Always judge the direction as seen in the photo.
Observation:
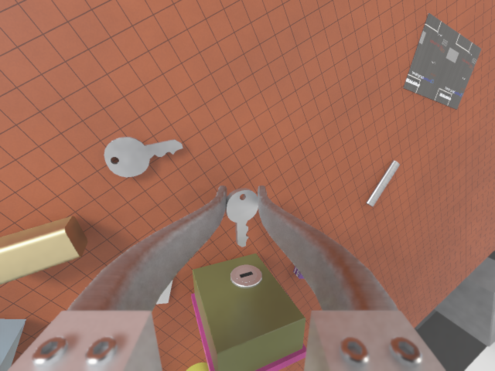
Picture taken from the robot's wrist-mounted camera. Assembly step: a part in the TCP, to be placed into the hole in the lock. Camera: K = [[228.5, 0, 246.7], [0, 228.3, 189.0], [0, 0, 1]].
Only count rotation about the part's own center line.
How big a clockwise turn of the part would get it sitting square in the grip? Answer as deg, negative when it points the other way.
25.5
